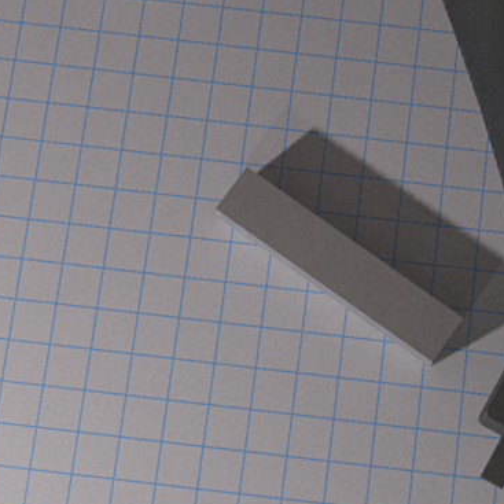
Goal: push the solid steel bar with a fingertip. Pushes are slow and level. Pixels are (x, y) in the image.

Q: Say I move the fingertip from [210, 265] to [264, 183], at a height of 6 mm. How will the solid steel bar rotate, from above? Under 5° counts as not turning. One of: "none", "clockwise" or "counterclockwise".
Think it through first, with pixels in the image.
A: In the image, it goes mostly up.
The center of mass is at [338, 267].
The push's line passes left of the center of mass.
Pushing up, left of the center of mass, turns it clockwise.
Answer: clockwise
